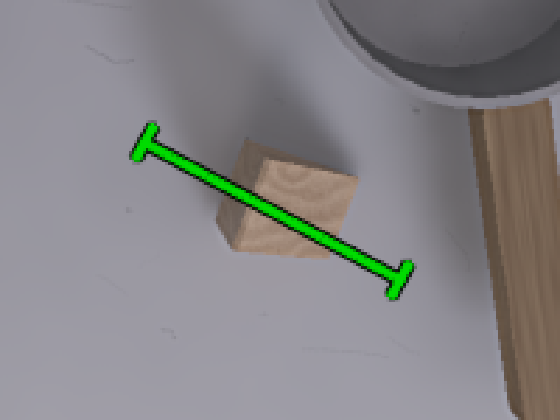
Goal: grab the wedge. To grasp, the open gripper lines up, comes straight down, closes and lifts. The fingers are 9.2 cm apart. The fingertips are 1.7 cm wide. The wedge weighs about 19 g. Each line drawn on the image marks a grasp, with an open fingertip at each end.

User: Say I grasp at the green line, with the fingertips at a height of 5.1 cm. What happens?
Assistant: The fingers miss it, and close on air.
